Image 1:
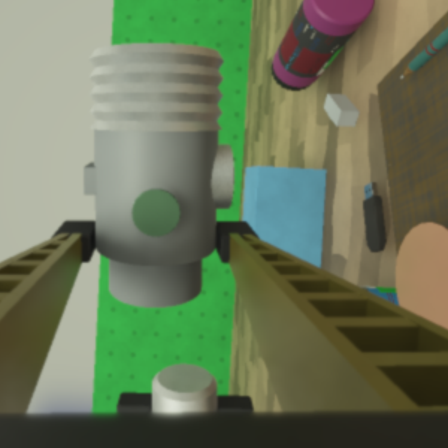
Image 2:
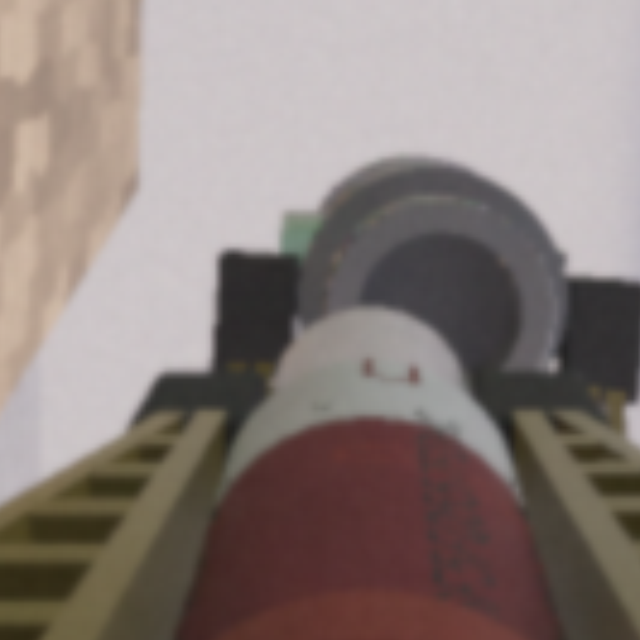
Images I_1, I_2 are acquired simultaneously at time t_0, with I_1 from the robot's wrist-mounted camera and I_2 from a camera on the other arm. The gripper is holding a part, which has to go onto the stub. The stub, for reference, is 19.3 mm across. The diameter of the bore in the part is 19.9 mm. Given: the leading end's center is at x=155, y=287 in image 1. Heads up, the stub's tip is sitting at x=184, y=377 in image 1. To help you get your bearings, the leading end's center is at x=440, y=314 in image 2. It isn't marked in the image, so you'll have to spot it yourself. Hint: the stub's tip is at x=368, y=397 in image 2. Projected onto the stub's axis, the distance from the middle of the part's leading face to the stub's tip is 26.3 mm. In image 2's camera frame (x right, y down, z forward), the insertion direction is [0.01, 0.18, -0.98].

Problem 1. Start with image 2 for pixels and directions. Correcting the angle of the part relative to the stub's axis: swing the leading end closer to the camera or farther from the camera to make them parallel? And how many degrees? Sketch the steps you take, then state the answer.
Leading end at x=440, y=314
50 mm back along its center line: x=416, y=273
If it were straight, that would be at x=423, y=244
The difference has a component of 27.6 px farther from the camera
At about 6.24 px/mm, that's 27.6 / 6.24 = 4.4 mm
Its rear end leans asin(4.4 / 50) = 5° that way, so its leading end points closer to the camera
Answer: farther, 5°
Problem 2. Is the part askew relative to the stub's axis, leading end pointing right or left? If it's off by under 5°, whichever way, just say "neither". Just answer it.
neither
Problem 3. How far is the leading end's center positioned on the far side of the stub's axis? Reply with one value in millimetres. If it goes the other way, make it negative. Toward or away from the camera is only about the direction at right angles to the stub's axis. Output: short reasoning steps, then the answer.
Image 2: leading end at x=440, y=314, stub at x=368, y=397
Image 1: leading end at x=155, y=287, stub at x=184, y=377
Let g be the gap along the axis, d the offset away from image 2's camera, and s the offset to the right in image 2
s ≈ 8.9 mm
In image 2 it looks 9.9 mm out along the axis: 0.28 g - 0.95 d + 0.11 s = 9.9
In image 1 it looks 24.4 mm out along the axis: 0.88 g - 0.48 d + 0.06 s = 24.4
Solving: g = 26.2 mm, d = -1.7 mm
Answer: -1.7
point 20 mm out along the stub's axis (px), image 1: x=184, y=311
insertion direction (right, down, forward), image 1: [0.01, 1.00, 0.06]
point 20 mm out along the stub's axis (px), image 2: x=368, y=349
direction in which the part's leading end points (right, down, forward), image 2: [0.03, 0.08, -1.00]
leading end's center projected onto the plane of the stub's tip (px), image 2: x=454, y=371
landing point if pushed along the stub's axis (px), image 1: x=156, y=372
